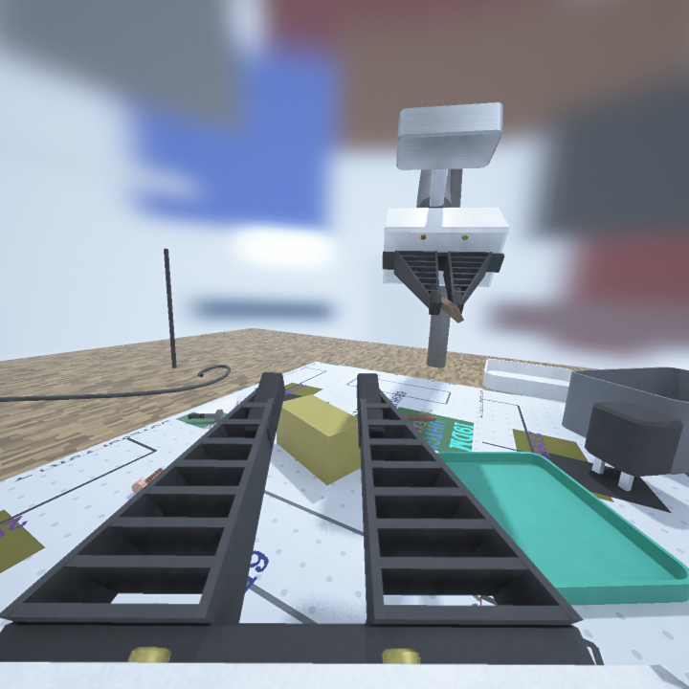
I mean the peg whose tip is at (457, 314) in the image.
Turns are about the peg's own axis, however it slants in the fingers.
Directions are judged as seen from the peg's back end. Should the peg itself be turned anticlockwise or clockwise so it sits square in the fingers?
Anticlockwise
